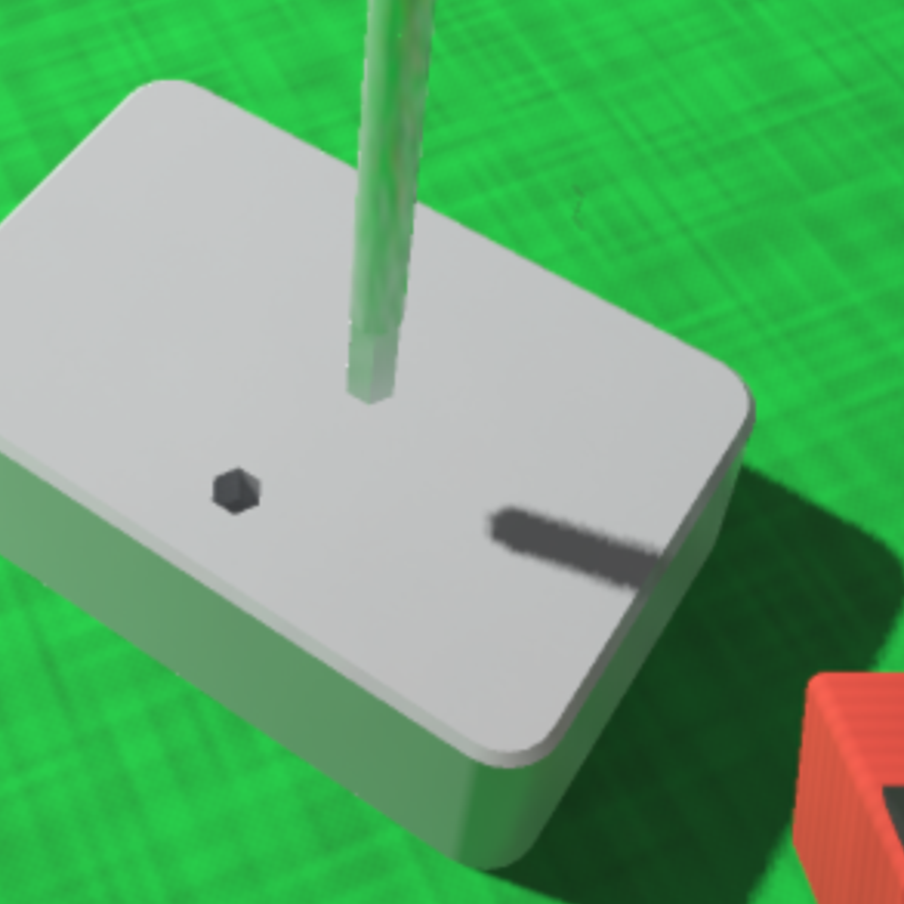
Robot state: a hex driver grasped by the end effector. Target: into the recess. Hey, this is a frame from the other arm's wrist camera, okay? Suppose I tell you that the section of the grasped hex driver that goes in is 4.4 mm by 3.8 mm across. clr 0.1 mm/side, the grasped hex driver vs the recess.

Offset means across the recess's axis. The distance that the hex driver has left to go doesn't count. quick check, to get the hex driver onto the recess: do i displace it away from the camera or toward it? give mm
toward the camera, 1.8 mm

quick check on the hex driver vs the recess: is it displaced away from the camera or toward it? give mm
away from the camera, 1.8 mm

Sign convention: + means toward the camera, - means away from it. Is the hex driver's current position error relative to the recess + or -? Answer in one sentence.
The error is -.

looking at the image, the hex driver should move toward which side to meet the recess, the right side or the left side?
the left side

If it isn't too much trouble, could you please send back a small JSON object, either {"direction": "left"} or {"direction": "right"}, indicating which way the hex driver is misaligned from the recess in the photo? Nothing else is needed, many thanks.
{"direction": "right"}

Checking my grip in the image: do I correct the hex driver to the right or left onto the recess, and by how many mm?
Left, 10.7 mm
